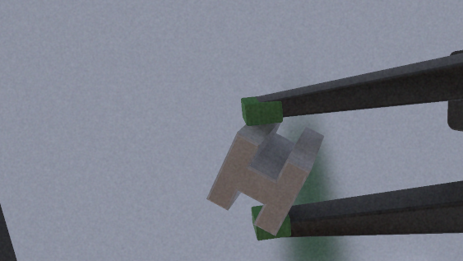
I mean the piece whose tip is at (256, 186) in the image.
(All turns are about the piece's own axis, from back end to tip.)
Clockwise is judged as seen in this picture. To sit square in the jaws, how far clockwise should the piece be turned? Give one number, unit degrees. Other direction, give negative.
-30
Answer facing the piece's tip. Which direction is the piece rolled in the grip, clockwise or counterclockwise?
clockwise
